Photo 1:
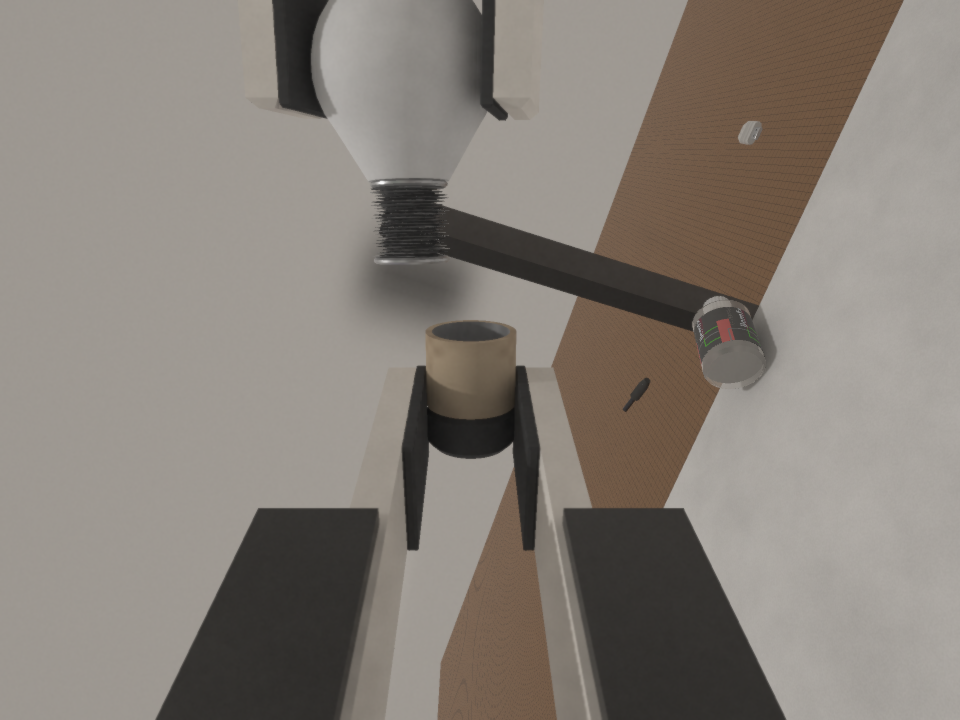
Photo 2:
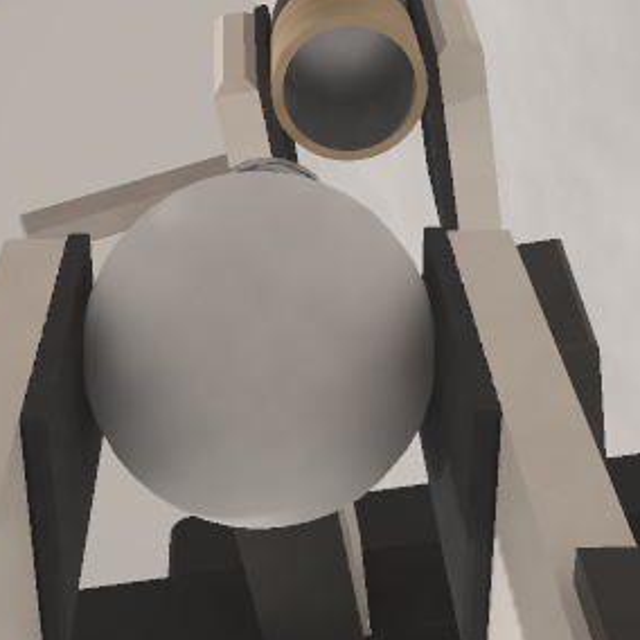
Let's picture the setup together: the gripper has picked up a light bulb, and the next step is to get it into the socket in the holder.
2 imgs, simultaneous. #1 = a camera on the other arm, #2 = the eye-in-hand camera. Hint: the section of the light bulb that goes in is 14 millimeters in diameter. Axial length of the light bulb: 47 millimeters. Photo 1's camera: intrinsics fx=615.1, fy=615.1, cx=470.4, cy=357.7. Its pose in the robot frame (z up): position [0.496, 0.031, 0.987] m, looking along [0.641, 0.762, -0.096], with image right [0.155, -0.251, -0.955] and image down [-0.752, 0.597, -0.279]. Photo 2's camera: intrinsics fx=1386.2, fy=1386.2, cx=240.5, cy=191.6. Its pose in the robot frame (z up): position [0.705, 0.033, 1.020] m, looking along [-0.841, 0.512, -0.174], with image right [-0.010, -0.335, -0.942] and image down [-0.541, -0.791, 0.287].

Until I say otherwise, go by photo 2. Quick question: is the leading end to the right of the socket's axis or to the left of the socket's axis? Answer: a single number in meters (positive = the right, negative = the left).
-0.0098
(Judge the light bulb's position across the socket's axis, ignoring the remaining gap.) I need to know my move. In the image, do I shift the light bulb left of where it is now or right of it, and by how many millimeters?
Right of it, 9.8 mm
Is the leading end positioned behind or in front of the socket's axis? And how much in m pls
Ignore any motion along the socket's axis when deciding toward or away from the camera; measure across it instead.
behind, 0.0081 m
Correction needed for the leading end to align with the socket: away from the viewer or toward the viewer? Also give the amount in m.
toward, 0.0081 m
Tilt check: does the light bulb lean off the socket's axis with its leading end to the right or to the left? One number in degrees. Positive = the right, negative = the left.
+2
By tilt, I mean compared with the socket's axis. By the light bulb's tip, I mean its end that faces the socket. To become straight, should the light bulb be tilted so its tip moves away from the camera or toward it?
It should be tilted so its tip moves toward the camera.
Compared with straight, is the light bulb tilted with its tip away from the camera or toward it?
It's tilted with its tip away from the camera.
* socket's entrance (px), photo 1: (470, 330)
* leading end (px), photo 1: (412, 262)
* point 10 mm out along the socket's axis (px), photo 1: (470, 280)
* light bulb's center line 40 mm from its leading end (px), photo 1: (402, 17)
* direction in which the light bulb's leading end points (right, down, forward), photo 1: [0.02, 0.98, 0.21]
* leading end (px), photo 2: (270, 214)
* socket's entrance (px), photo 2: (349, 89)
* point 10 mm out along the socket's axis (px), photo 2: (354, 123)
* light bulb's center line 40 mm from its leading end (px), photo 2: (254, 392)
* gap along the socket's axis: 0.0145 m
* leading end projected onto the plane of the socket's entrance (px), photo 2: (270, 160)
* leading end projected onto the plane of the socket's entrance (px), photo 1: (414, 340)
